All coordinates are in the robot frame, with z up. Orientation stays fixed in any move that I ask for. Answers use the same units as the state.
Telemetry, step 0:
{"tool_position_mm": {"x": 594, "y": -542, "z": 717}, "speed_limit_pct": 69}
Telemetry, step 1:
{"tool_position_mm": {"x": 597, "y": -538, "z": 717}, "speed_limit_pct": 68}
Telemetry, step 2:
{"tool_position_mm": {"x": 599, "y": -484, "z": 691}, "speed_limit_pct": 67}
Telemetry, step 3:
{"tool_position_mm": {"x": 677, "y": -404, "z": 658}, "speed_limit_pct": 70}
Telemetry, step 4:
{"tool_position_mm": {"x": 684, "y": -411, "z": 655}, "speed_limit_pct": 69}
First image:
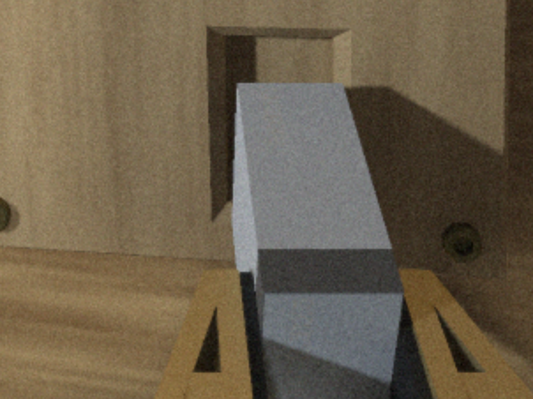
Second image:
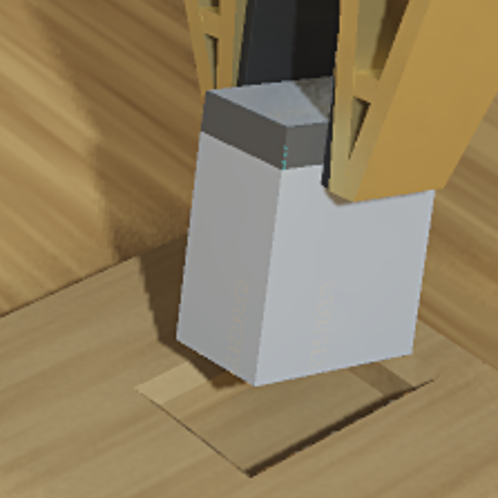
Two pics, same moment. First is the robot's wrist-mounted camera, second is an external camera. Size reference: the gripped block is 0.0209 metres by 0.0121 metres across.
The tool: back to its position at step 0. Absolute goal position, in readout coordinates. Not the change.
{"x": 594, "y": -542, "z": 717}
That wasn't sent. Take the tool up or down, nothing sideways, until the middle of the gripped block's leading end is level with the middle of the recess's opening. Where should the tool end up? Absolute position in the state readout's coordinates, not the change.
{"x": 684, "y": -411, "z": 652}
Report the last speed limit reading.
69%
